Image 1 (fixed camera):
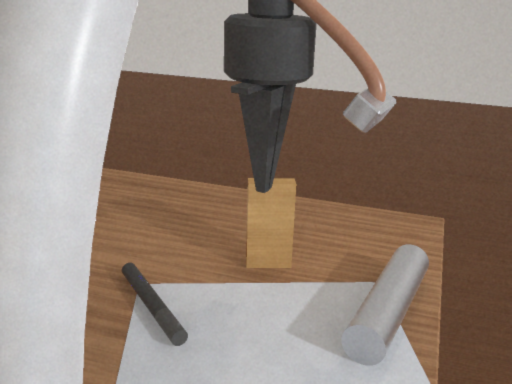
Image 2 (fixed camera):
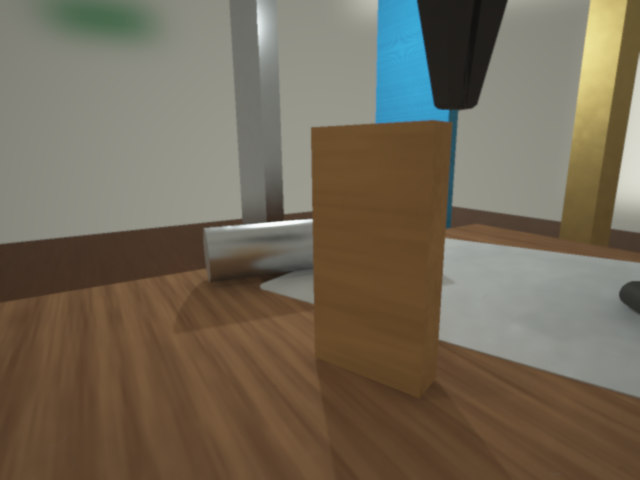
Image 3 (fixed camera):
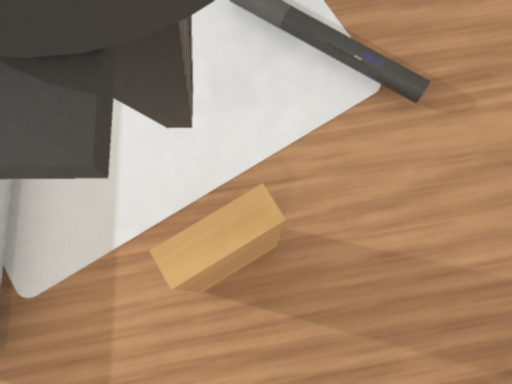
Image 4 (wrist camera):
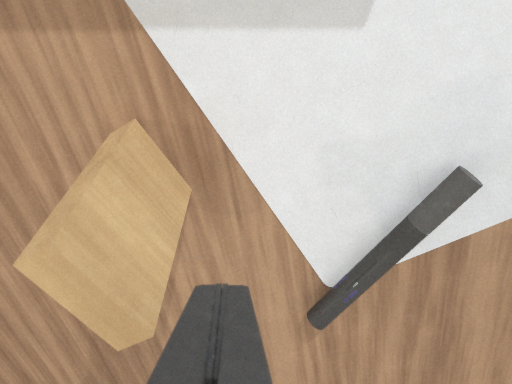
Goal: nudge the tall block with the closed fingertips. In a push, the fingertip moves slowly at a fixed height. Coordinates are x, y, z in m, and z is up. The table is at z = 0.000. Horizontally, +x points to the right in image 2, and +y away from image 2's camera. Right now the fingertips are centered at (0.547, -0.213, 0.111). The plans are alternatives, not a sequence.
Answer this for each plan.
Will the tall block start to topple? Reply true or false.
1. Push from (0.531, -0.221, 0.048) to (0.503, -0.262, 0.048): true
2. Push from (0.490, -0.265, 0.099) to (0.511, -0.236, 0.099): true
